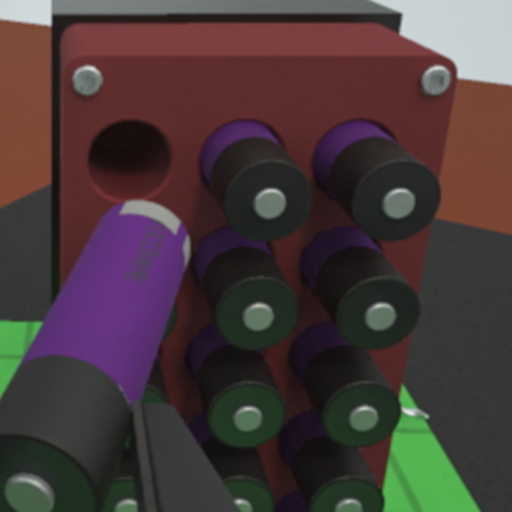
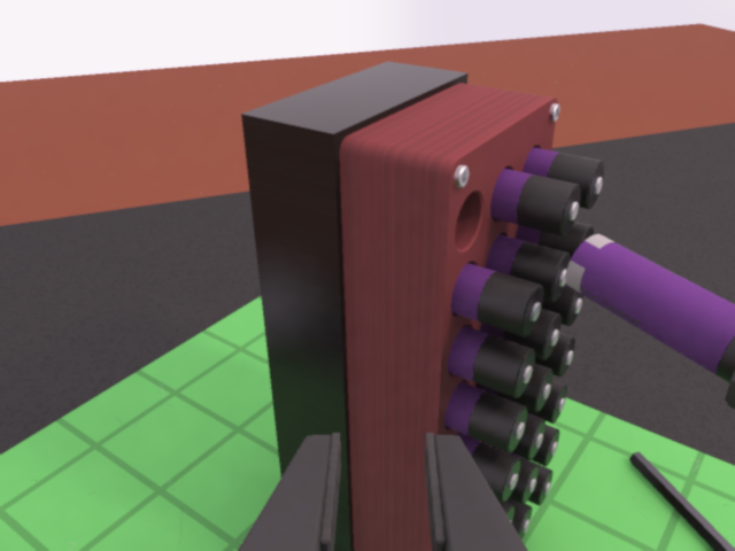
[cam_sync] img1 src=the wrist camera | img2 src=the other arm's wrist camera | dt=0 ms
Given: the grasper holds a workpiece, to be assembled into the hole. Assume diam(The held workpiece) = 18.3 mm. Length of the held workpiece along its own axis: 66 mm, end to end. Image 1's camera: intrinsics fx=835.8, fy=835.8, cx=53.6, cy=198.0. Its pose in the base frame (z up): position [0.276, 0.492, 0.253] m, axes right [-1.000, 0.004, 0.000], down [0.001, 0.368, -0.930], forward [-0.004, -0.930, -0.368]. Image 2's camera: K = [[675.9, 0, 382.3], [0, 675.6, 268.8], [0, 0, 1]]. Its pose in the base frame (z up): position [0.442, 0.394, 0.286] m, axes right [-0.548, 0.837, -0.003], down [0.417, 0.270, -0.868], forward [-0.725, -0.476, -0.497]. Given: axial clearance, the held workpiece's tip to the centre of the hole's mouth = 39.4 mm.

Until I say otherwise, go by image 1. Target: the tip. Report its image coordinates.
(142, 242)

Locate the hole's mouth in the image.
(129, 162)

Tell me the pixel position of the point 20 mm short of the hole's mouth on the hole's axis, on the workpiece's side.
(137, 193)

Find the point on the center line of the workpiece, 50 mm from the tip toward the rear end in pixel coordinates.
(66, 413)

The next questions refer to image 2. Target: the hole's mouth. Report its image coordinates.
(469, 221)

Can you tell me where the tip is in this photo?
(584, 260)

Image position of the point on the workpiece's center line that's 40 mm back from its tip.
(706, 329)

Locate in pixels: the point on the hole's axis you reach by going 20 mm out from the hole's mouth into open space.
(526, 236)

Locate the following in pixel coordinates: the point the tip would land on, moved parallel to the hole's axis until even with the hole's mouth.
(468, 229)

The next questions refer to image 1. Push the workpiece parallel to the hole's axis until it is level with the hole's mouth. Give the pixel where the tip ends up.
(125, 172)

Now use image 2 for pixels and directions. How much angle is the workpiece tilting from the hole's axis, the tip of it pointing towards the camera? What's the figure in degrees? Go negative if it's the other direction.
-14

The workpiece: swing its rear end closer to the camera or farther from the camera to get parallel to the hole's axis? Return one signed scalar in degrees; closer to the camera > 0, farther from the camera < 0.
-14

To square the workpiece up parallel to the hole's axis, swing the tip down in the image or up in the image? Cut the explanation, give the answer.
Down

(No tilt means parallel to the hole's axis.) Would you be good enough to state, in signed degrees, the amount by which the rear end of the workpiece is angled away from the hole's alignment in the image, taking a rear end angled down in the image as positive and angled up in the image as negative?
+13°

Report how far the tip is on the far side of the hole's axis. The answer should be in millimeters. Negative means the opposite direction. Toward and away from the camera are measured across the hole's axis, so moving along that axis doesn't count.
0
